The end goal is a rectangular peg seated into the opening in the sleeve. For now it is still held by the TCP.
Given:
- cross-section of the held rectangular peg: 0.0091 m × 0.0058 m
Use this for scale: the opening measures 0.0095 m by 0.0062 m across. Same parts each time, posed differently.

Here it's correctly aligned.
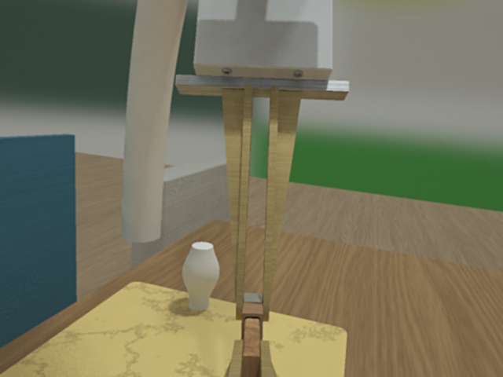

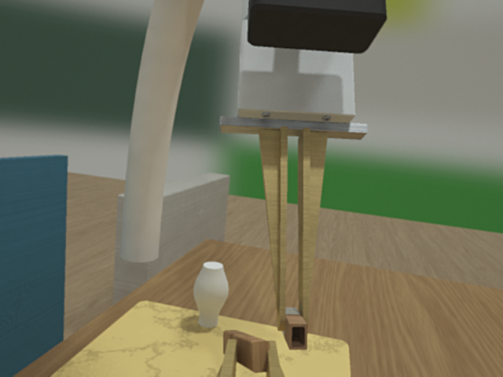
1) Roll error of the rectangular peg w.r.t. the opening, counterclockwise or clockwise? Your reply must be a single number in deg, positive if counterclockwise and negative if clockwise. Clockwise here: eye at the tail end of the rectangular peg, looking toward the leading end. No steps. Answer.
0
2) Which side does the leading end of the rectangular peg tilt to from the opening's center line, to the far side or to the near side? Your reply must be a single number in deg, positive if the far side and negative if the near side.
+6
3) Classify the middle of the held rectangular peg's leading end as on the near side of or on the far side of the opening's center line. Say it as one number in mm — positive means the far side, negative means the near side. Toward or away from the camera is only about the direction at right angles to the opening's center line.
-17
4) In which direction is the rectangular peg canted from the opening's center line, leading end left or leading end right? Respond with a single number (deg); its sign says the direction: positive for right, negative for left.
-19
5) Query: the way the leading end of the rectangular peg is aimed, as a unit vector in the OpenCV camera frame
[-0.33, 0.24, 0.91]

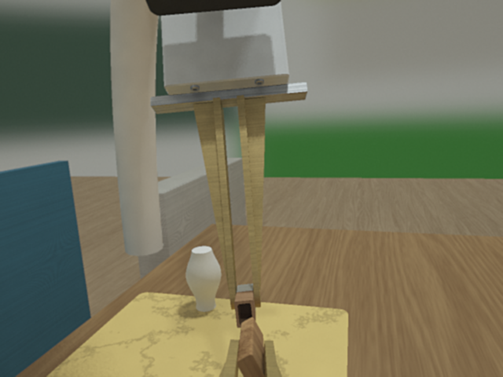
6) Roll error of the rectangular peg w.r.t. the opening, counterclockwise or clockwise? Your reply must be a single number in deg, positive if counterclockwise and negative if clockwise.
+23
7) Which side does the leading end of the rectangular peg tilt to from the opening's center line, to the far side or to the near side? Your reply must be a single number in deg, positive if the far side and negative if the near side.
0
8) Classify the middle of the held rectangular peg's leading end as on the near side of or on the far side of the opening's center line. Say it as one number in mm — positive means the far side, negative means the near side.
-1
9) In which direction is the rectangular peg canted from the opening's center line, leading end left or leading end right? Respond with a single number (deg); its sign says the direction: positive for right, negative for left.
0
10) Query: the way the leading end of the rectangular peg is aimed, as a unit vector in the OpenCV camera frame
[0.01, 0.01, 1.00]

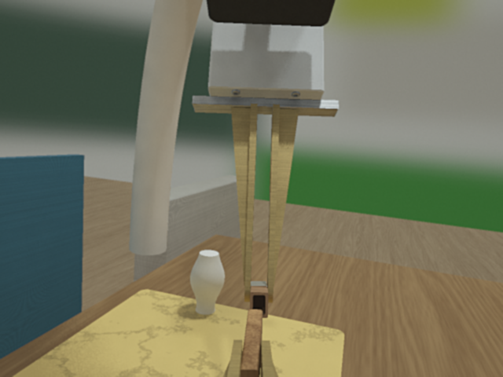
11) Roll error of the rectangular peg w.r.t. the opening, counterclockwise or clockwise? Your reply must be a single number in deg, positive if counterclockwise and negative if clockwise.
+1
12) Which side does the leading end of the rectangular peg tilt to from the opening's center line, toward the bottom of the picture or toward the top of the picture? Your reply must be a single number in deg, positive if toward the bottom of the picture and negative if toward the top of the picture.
-17
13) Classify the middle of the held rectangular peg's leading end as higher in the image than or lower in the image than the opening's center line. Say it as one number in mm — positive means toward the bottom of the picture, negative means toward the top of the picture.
-1
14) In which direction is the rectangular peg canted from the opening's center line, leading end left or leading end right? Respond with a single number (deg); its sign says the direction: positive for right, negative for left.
+3
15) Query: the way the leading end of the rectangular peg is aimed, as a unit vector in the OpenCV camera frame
[0.06, -0.22, 0.97]

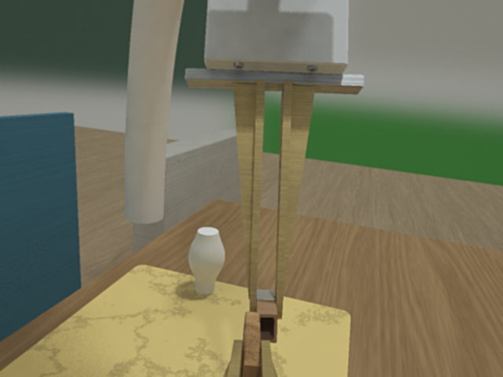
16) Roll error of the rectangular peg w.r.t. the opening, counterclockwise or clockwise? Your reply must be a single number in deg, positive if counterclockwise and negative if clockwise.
-5
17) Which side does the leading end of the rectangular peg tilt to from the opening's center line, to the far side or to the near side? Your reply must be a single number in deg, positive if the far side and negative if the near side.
-5
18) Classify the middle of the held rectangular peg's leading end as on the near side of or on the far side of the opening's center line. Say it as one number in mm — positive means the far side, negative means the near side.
-4
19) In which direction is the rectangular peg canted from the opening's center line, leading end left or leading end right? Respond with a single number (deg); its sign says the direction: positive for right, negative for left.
0
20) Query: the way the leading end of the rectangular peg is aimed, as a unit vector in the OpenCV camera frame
[0.00, -0.16, 0.99]

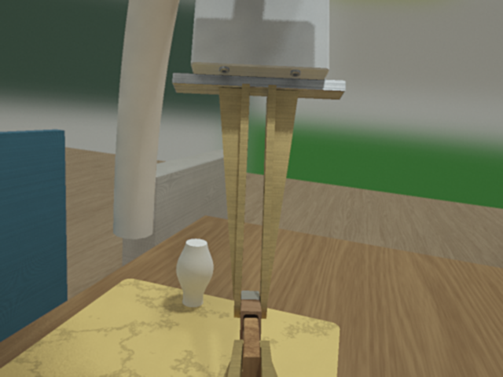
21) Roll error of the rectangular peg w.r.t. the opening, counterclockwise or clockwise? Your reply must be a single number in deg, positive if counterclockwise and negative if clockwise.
0
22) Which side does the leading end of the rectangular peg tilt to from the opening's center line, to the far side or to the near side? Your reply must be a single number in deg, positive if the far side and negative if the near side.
0
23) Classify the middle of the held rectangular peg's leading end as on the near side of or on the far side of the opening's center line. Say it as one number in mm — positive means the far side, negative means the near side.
0
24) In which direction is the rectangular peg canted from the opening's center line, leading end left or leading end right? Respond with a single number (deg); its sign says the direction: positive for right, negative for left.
0
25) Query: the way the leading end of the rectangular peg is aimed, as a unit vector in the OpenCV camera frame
[-0.01, -0.01, 1.00]
